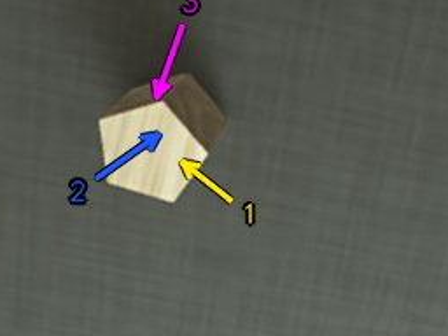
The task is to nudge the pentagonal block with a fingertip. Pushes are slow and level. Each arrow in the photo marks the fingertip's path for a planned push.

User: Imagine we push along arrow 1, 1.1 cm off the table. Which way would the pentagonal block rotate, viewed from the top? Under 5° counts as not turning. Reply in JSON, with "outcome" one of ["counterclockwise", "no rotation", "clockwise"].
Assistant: {"outcome": "clockwise"}
